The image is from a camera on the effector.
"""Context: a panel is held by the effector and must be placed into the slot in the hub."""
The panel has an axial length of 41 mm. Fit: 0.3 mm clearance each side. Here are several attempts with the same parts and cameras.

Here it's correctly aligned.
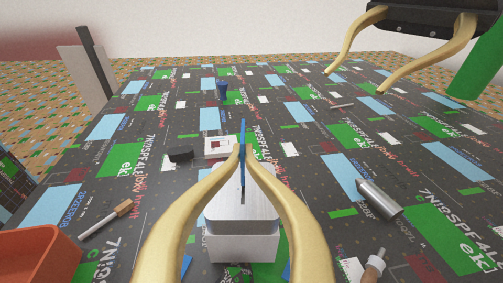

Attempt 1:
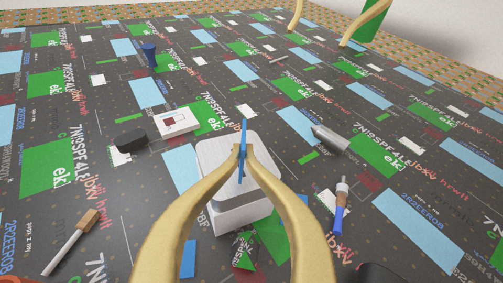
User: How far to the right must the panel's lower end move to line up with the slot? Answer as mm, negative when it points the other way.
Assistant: -2.5

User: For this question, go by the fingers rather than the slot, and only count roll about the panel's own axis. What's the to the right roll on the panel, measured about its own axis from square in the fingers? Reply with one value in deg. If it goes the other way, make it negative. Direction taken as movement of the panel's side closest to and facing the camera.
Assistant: 0

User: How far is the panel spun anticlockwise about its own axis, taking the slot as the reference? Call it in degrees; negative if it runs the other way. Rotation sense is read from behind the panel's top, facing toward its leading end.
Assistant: -23

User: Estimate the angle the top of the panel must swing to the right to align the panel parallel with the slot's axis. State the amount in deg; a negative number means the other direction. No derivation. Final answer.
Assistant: 0
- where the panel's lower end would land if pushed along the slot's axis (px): [240, 171]
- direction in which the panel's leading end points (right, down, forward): [-0.11, 0.69, 0.72]

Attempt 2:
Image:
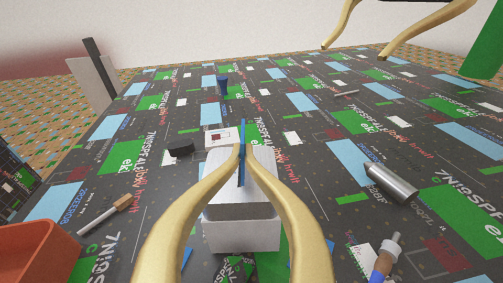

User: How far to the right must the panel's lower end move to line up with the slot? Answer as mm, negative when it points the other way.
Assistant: -2.6

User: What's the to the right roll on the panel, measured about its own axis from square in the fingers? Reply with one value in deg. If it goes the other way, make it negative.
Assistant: 0

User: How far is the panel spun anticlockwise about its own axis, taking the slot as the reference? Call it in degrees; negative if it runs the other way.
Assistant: 0

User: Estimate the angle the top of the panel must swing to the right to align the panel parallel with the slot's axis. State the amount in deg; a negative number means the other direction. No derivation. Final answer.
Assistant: -4
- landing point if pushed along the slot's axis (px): [243, 173]
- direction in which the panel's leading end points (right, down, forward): [-0.02, 0.79, 0.61]

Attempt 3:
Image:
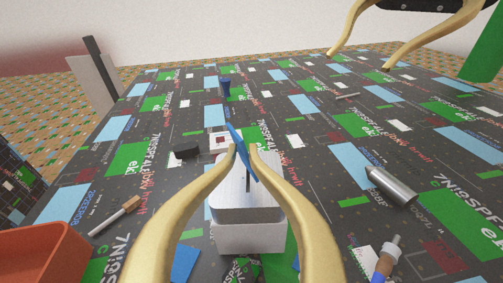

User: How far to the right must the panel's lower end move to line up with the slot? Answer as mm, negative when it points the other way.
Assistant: -2.1

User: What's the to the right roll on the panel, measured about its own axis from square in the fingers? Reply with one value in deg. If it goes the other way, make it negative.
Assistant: 24

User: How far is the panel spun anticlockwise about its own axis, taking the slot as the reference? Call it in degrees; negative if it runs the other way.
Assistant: 24

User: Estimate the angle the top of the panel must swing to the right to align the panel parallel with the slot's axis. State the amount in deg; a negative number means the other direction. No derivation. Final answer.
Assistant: 14
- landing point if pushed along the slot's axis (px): [250, 181]
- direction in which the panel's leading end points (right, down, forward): [0.28, 0.77, 0.58]

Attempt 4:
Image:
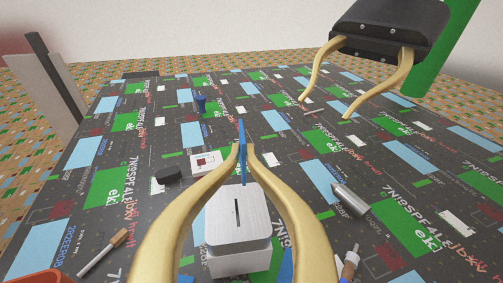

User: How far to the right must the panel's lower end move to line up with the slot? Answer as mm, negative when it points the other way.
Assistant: -5.5

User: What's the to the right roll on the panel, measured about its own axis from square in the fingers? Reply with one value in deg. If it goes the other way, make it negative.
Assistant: 6

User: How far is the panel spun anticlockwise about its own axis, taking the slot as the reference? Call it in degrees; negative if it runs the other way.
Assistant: -2

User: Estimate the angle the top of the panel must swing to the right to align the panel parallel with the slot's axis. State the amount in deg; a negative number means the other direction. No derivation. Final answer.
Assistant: 0
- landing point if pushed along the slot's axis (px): [242, 211]
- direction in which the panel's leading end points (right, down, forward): [-0.02, 0.79, 0.61]

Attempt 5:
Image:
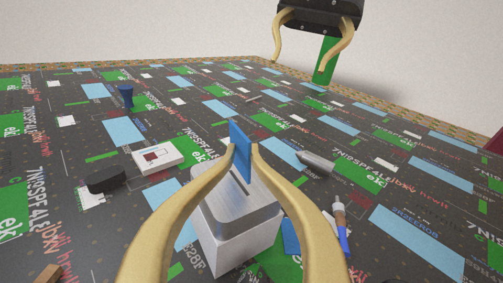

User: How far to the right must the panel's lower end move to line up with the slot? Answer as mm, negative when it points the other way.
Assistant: 0.0

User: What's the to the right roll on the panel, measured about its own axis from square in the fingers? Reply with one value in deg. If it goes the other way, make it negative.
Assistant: 28

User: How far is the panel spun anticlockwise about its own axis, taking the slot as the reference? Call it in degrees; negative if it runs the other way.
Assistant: -3

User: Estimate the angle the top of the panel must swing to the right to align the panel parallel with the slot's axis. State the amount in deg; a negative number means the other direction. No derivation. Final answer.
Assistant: 6
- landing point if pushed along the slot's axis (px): [239, 179]
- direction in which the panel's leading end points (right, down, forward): [-0.02, 0.79, 0.61]

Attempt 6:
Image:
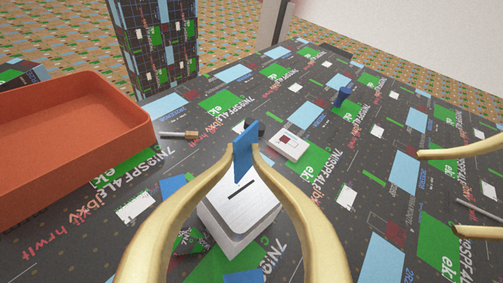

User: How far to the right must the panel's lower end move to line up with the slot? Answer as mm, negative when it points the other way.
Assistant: 0.0

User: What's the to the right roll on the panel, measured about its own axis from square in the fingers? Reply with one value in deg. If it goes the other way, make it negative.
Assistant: -31

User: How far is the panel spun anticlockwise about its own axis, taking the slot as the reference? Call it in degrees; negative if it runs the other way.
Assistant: 17

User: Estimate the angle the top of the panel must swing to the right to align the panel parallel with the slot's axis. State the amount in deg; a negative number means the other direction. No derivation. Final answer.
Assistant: 10
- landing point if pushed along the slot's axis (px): [241, 189]
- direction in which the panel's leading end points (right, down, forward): [-0.02, 0.79, 0.61]
